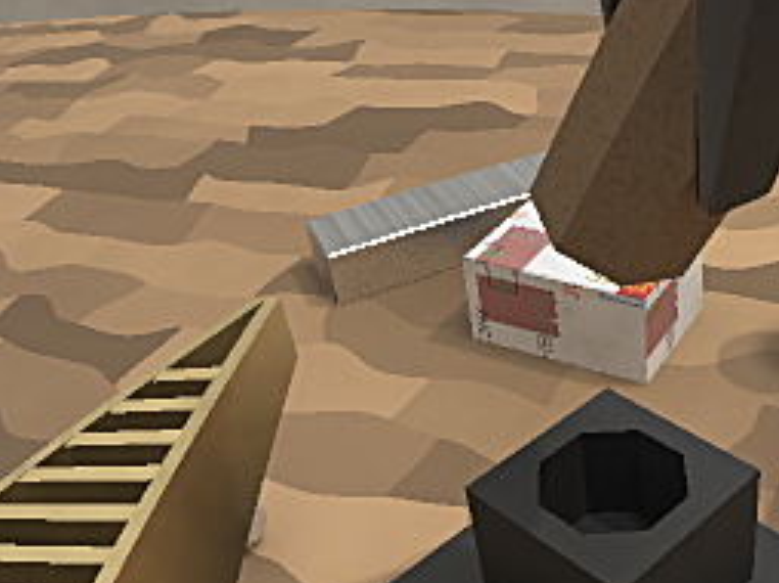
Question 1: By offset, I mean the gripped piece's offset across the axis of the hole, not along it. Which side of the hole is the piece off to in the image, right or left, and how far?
Right, 3 mm
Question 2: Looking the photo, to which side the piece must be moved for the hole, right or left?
Left
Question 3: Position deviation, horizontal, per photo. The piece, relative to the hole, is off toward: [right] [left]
Right
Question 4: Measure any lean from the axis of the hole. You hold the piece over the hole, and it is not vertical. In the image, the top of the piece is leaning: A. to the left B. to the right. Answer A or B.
B
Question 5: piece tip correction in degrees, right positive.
22
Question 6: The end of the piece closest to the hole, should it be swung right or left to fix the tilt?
It should be swung right.
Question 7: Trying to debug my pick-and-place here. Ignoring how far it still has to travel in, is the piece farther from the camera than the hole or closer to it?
Farther
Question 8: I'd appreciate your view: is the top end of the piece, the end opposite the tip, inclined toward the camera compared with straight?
Yes
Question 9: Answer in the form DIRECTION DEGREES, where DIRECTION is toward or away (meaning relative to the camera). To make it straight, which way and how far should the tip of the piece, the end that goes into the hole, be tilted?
toward 20
